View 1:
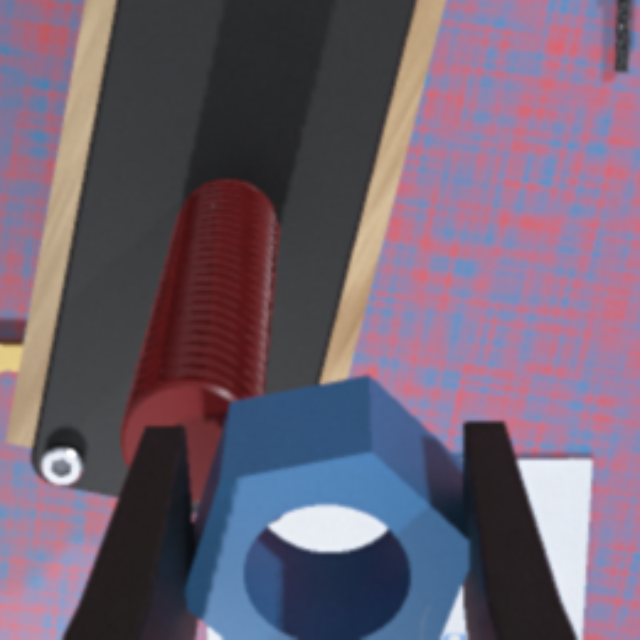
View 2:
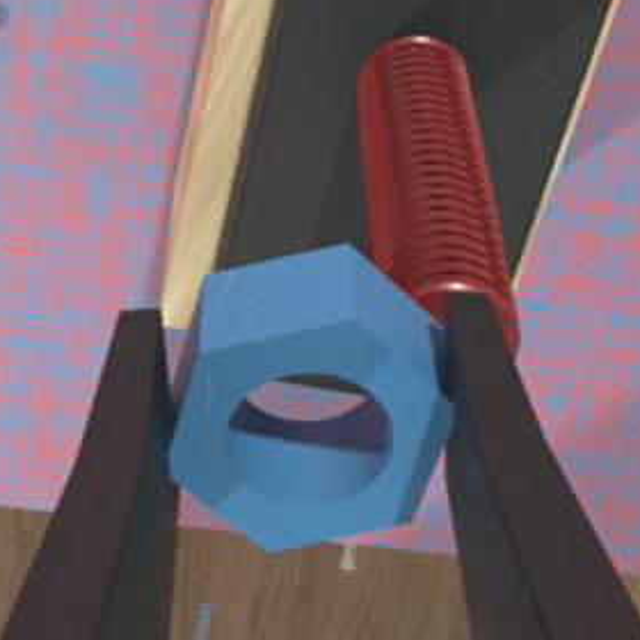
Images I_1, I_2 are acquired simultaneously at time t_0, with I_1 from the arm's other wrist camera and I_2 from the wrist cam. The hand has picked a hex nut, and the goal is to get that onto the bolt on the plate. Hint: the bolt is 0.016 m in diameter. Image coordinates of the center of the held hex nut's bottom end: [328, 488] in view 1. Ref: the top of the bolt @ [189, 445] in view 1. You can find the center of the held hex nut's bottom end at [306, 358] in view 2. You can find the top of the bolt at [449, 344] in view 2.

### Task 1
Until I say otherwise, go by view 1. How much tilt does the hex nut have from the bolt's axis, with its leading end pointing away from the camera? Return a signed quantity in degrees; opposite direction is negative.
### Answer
-2

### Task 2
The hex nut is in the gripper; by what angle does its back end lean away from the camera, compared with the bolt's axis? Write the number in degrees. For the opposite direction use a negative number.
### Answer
2

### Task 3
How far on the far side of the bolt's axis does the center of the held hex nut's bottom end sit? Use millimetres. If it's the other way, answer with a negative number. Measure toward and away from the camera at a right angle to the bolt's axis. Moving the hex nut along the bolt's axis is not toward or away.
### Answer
0.7

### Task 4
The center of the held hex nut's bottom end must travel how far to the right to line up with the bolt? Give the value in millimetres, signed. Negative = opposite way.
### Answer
-15.5

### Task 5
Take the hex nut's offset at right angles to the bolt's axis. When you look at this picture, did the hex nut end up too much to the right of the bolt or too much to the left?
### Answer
right

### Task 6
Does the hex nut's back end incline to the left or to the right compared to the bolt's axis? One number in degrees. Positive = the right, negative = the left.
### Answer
-1

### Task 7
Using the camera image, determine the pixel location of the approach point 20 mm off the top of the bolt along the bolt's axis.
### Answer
[168, 564]

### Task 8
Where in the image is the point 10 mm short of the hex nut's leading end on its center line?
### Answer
[327, 551]

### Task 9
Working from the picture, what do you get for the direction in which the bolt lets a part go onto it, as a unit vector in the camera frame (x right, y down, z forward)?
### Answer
[0.02, -0.28, 0.96]

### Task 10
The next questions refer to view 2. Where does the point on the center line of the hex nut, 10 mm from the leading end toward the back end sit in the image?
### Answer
[308, 418]

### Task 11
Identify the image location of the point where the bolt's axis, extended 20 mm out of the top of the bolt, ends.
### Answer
[466, 469]

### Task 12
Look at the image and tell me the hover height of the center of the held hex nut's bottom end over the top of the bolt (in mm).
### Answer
4.9 mm

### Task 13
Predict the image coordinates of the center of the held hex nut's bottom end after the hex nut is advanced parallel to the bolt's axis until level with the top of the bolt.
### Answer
[306, 330]

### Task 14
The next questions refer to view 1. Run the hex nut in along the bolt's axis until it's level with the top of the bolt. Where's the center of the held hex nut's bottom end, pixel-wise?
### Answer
[328, 461]
